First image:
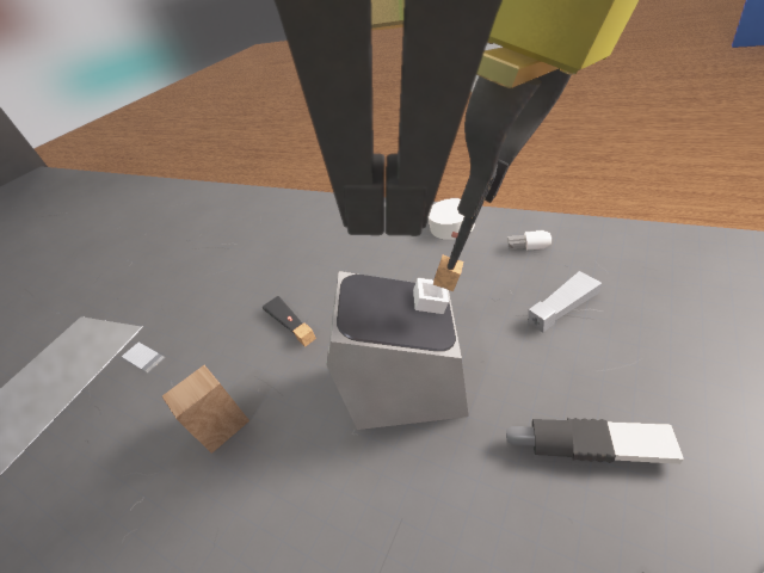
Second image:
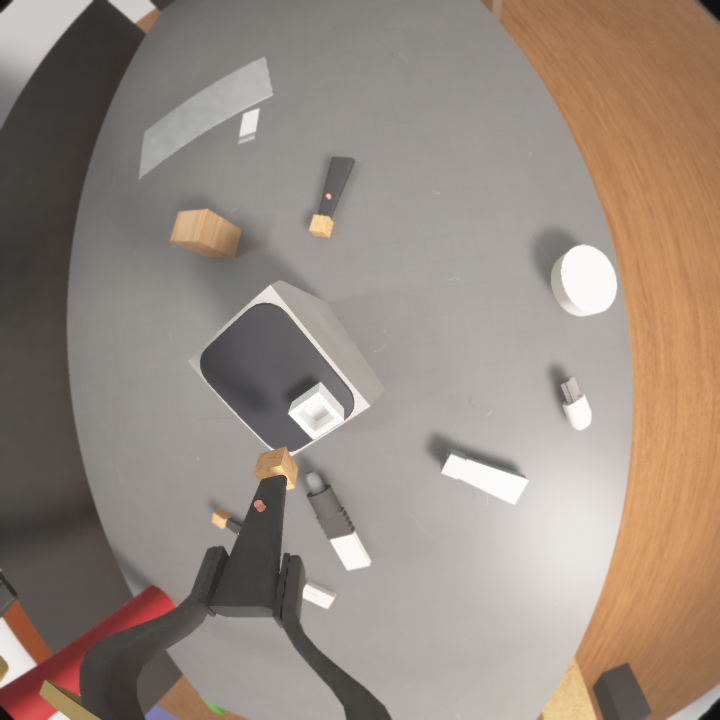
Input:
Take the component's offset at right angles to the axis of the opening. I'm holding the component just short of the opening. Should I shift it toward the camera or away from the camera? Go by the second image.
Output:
I should shift it toward the camera.
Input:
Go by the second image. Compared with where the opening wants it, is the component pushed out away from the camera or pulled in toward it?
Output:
Pushed out
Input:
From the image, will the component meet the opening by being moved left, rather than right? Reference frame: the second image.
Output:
No
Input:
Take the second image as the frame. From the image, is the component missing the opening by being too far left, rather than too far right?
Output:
Yes
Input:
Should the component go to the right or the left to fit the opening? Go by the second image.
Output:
It should go to the right.
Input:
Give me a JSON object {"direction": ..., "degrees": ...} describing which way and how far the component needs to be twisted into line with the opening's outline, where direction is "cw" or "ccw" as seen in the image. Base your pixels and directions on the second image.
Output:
{"direction": "ccw", "degrees": 17.4}
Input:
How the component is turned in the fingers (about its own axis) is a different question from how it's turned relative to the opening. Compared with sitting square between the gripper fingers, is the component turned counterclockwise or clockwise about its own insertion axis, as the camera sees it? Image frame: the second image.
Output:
Counterclockwise
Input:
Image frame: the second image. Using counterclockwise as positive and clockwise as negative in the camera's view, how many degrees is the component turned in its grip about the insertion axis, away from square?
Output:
+17.5°
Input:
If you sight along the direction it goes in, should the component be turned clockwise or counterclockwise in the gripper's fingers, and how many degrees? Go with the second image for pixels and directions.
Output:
Clockwise, 17.5 degrees
